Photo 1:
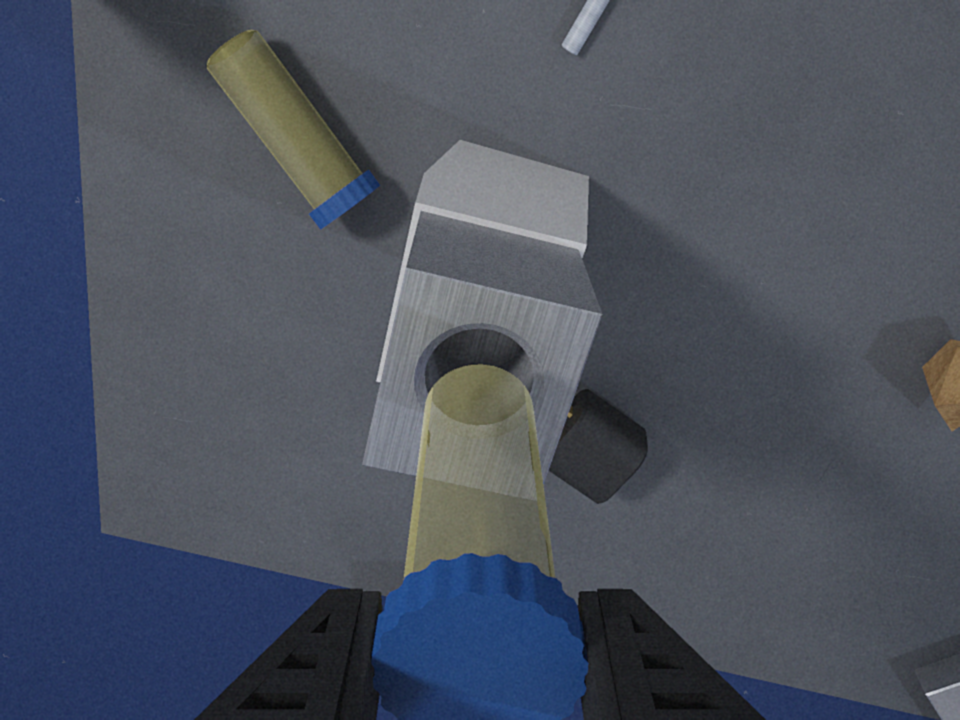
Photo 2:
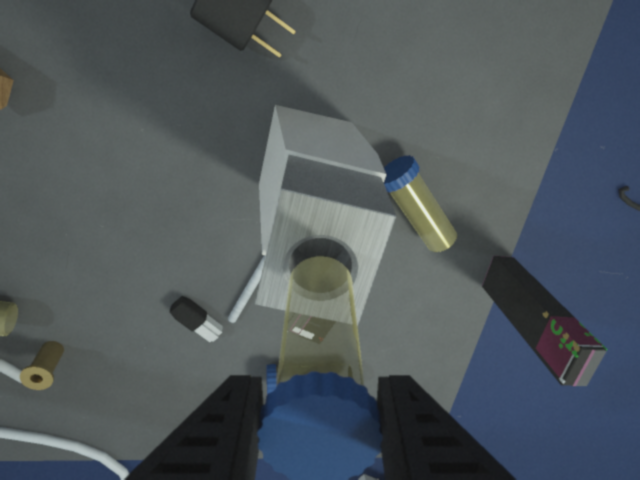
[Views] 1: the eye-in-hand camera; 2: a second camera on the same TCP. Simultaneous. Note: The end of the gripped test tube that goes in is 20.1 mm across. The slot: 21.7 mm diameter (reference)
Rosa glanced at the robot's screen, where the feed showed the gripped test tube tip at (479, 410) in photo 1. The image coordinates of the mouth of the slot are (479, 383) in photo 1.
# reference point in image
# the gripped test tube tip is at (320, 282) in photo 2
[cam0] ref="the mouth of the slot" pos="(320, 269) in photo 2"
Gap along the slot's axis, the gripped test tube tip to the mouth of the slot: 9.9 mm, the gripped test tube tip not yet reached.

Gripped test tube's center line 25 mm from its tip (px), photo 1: (479, 490)
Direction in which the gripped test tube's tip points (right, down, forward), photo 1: [0.00, -0.44, 0.90]
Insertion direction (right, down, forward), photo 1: [0.00, -0.44, 0.90]
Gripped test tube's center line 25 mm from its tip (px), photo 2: (320, 330)
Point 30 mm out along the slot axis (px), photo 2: (320, 321)
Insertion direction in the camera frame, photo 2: [0.00, -0.44, 0.90]
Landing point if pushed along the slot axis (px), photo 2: (320, 267)
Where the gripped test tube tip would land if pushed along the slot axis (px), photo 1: (479, 385)
